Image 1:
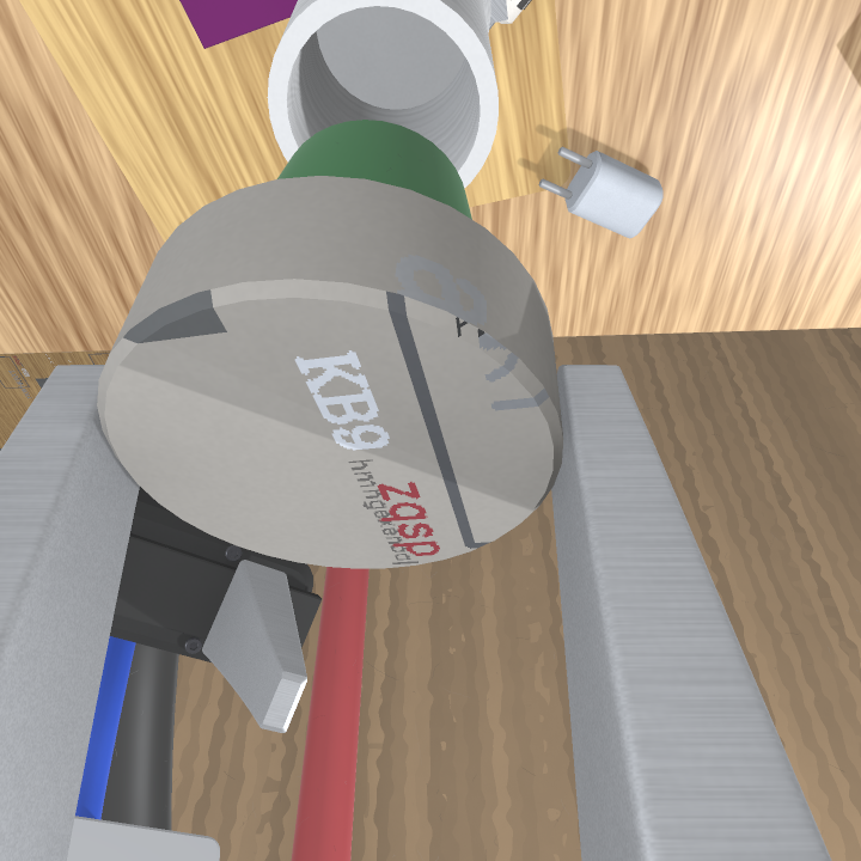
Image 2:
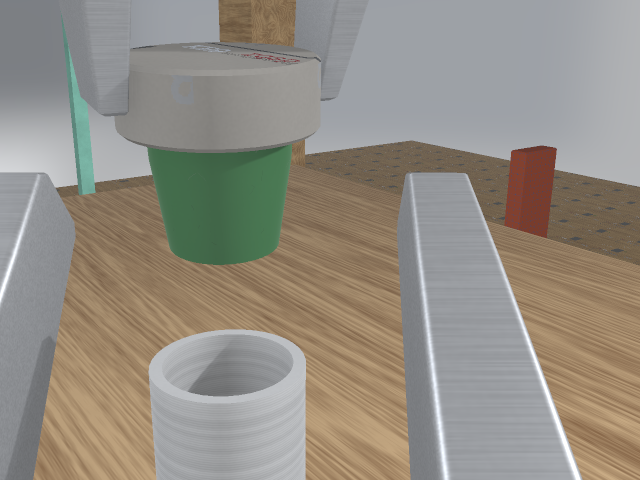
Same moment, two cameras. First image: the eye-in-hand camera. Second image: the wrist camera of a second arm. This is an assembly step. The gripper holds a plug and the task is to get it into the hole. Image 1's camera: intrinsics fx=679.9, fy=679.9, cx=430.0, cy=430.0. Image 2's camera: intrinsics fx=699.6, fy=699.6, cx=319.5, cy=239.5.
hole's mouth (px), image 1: (384, 115)
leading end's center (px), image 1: (374, 211)
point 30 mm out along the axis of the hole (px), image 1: (374, 200)
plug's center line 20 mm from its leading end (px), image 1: (360, 302)
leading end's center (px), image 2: (224, 242)
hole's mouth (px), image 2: (228, 362)
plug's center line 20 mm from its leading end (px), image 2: (221, 164)
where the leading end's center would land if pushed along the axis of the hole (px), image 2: (228, 362)
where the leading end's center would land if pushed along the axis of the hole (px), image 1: (385, 114)
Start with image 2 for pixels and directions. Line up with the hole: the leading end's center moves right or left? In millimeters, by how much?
0 mm
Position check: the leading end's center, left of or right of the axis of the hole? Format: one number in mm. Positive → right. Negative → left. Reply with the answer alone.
0
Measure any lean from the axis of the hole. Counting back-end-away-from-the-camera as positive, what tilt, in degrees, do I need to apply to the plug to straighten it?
5 degrees
